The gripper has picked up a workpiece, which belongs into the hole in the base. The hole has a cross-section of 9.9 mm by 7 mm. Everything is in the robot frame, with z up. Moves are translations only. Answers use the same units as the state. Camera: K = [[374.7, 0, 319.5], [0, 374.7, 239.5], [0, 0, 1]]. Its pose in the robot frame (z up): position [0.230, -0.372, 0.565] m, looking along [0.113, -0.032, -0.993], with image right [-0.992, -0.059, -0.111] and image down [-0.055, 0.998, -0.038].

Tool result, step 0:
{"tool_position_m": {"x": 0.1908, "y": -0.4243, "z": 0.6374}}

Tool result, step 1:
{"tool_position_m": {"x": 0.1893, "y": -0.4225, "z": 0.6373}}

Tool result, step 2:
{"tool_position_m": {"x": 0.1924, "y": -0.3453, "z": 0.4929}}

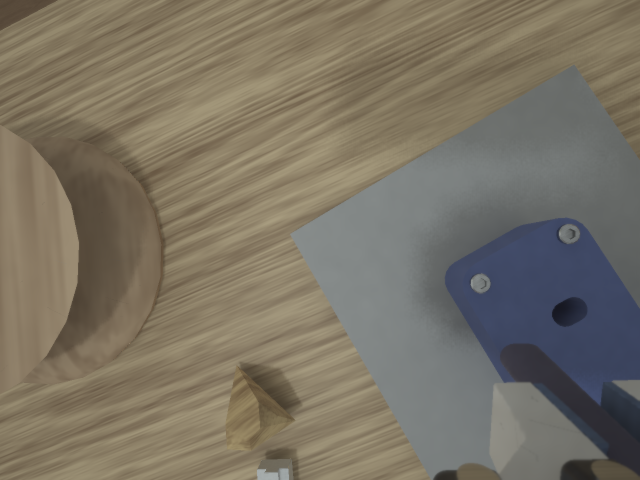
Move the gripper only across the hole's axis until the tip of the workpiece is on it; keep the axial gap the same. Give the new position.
{"x": 0.1711, "y": -0.3541, "z": 0.4929}
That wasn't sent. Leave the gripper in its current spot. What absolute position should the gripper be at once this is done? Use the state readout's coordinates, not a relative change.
{"x": 0.1924, "y": -0.3453, "z": 0.4929}
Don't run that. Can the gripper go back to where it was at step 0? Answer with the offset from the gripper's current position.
{"x": -0.0016, "y": -0.0790, "z": 0.1445}
